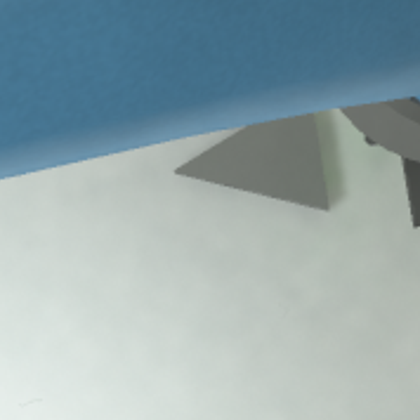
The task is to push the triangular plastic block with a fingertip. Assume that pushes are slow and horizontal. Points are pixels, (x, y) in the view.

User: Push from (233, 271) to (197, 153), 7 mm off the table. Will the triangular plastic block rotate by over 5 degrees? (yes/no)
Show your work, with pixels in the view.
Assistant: In the view, it goes mostly up.
The center of mass is at (271, 157).
The push's line passes left of the center of mass.
Pushing up, left of the center of mass, turns it clockwise.
Answer: yes
